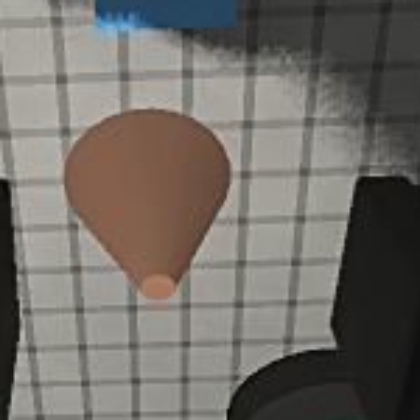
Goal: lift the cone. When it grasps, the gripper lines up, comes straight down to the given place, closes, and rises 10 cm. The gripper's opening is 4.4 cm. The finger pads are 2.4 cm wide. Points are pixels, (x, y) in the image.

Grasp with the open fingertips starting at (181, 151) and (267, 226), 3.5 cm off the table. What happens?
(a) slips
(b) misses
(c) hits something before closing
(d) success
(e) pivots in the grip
b
